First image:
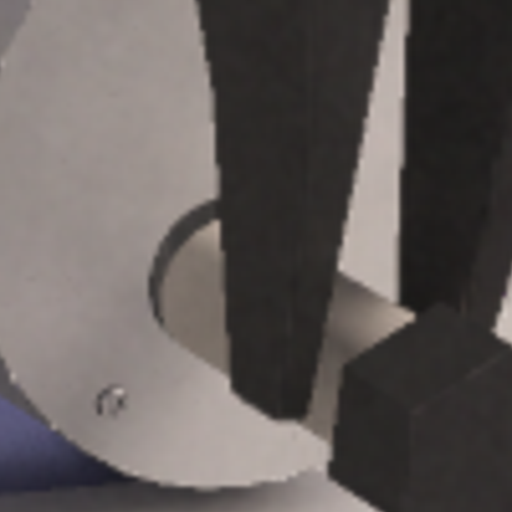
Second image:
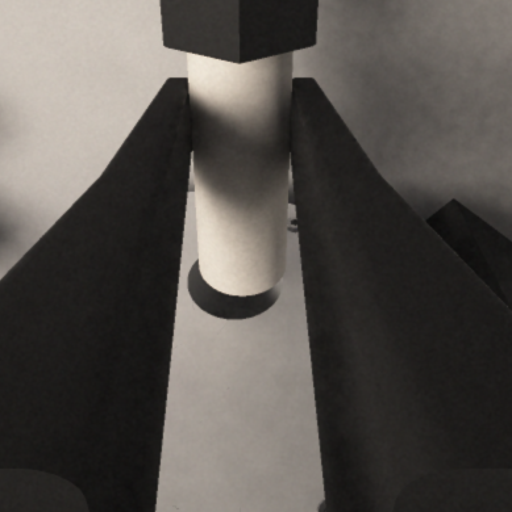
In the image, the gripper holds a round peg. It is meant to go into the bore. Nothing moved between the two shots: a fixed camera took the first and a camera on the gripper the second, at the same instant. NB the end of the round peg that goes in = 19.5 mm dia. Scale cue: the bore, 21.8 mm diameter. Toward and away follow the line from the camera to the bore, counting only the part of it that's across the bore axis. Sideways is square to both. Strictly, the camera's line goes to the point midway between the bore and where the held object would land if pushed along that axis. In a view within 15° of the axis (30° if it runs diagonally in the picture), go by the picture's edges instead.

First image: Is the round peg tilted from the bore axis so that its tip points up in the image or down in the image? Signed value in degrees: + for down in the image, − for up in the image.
-2
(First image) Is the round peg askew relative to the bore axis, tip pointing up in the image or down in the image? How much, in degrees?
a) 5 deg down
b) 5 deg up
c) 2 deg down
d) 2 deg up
d
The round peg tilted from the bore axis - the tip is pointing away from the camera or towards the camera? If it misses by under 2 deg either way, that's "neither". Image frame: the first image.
neither
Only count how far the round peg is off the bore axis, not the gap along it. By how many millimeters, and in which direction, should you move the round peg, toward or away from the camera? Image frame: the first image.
1.3 mm away from the camera
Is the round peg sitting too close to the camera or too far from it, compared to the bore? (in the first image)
Too close
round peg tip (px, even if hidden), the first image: (217,283)
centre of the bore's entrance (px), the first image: (219,273)
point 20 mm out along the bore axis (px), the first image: (287,310)
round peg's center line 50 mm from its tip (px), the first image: (395,395)
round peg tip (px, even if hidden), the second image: (242,268)
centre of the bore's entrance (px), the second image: (235,279)
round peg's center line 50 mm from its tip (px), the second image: (240,66)
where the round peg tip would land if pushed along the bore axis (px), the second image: (242,277)
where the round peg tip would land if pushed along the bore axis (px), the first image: (208,277)
